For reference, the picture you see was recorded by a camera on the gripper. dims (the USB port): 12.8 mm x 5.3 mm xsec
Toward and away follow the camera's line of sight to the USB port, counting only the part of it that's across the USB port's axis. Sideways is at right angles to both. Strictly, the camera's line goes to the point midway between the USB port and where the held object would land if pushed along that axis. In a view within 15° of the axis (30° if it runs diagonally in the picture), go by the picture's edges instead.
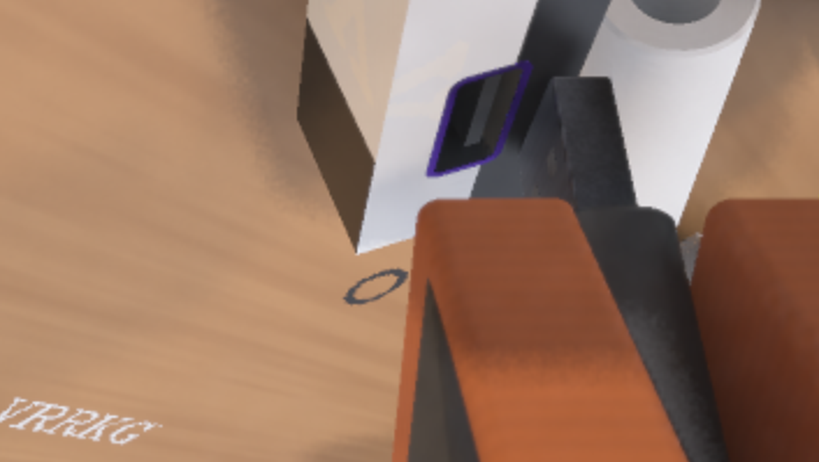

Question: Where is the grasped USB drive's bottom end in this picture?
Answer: [561, 117]
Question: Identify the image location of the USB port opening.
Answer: [476, 122]
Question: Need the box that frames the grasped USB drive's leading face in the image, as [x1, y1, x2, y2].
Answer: [516, 74, 611, 155]
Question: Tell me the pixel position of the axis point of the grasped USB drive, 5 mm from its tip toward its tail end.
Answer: [571, 173]
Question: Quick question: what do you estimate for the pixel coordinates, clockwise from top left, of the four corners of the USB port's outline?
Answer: [458, 84], [524, 65], [492, 156], [432, 174]
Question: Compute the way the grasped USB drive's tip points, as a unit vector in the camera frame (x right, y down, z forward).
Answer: [0.00, -0.84, 0.54]
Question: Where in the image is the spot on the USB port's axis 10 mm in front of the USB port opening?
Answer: [535, 233]
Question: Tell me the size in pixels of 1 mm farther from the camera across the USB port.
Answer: 5.8
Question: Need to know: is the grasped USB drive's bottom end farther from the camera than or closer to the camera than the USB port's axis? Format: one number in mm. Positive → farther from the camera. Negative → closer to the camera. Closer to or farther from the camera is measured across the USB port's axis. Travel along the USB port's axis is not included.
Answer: 4.2
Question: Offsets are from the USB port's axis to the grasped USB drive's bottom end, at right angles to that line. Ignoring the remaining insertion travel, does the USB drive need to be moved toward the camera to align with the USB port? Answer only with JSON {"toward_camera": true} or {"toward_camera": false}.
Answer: {"toward_camera": true}
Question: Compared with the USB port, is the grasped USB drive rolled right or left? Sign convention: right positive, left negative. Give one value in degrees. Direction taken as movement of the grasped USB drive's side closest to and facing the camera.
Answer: 0
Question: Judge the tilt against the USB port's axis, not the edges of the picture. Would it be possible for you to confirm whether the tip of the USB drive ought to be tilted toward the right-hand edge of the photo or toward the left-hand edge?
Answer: It ought to be tilted toward the left-hand edge.
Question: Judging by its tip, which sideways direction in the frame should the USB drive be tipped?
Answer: Left
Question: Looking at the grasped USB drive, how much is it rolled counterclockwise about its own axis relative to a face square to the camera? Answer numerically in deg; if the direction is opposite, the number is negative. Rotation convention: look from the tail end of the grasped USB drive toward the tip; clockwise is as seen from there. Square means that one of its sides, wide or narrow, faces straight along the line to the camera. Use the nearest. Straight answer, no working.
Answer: -19
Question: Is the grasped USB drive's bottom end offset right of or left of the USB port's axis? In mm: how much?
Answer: 5.8 mm right
